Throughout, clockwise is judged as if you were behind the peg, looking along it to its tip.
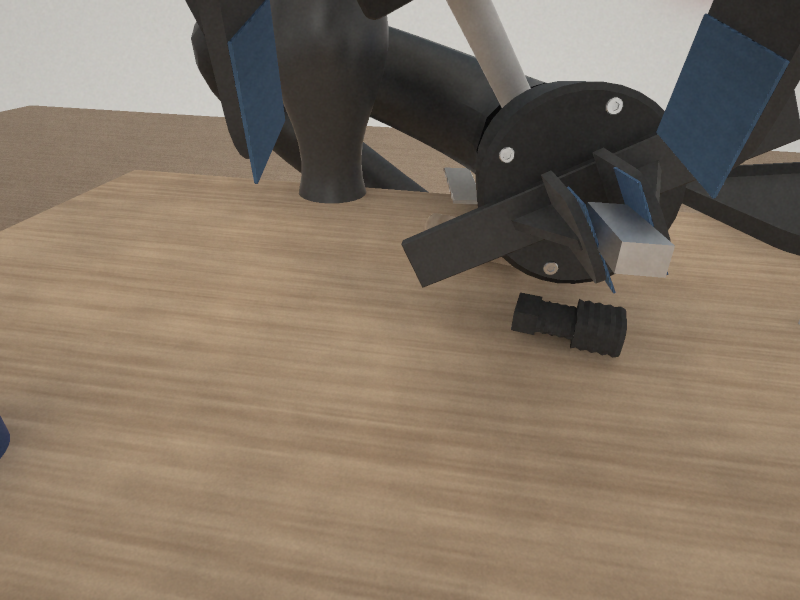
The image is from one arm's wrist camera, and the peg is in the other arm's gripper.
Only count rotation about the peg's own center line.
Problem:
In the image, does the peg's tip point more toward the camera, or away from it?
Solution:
Toward
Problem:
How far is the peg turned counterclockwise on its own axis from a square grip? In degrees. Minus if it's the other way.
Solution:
+28
